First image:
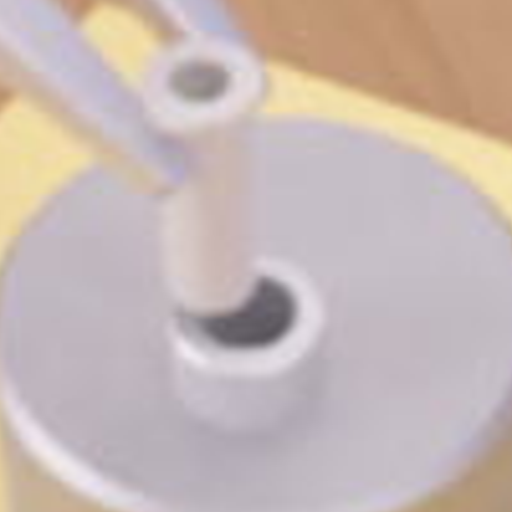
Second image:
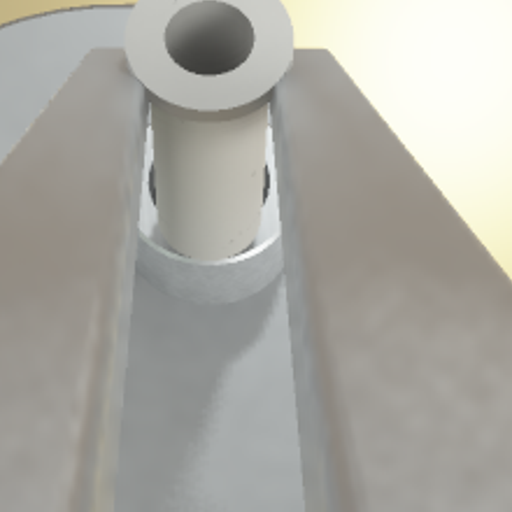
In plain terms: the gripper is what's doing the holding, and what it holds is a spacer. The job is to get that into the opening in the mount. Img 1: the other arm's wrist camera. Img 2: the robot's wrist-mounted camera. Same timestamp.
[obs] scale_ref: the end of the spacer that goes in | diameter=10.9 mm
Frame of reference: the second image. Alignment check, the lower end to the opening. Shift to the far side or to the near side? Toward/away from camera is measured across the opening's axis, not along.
far side
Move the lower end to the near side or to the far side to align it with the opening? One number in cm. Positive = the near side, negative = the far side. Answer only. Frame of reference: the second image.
-0.5
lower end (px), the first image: (211, 281)
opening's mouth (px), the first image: (247, 311)
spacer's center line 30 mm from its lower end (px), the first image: (201, 102)
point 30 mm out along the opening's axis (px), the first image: (238, 134)
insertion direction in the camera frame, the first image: [0.03, 0.82, 0.57]
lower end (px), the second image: (209, 213)
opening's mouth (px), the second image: (209, 180)
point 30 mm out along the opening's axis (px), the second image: (209, 25)
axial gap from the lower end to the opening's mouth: 0.3 cm
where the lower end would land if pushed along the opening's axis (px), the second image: (209, 224)
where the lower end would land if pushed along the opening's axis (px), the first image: (212, 295)
